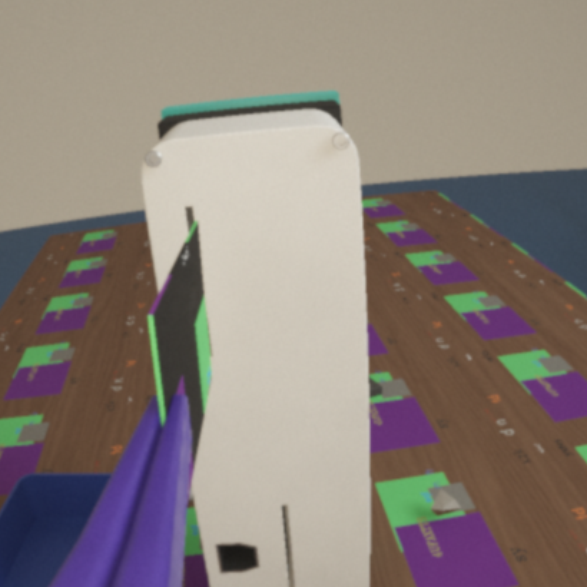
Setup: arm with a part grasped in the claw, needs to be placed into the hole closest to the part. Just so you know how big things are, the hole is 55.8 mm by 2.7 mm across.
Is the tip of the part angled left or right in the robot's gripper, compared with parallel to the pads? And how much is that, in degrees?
0°
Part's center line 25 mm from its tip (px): (195, 329)
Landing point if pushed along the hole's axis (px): (207, 284)
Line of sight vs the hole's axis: 21°
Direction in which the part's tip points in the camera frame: [0.05, -0.37, 0.93]
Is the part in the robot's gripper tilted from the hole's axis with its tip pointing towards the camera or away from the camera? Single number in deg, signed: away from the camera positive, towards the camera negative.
2
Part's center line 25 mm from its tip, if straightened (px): (197, 333)
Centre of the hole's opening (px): (198, 284)
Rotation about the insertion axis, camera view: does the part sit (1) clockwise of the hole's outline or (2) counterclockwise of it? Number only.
1
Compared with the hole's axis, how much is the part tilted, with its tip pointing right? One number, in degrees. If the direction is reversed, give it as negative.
1
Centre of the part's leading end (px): (204, 301)
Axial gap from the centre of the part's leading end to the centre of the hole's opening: 15 mm
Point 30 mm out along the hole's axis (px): (190, 319)
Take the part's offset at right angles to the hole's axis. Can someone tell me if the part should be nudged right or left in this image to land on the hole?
It should be nudged left.
